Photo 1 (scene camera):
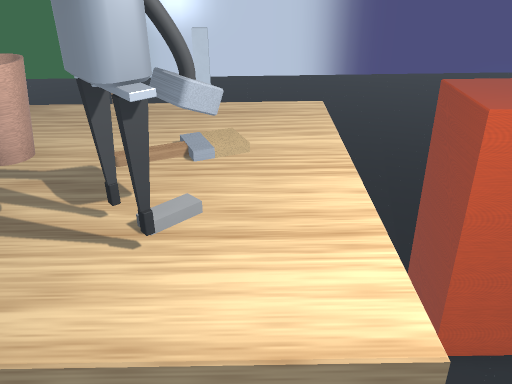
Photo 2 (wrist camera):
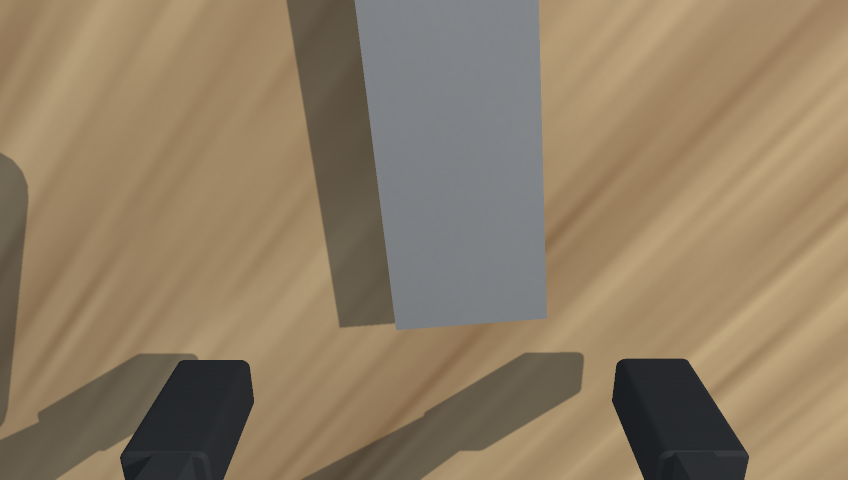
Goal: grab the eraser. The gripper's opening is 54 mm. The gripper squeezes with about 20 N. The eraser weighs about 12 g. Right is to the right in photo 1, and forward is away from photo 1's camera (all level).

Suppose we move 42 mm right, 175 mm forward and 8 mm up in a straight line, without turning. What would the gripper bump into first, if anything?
Nothing
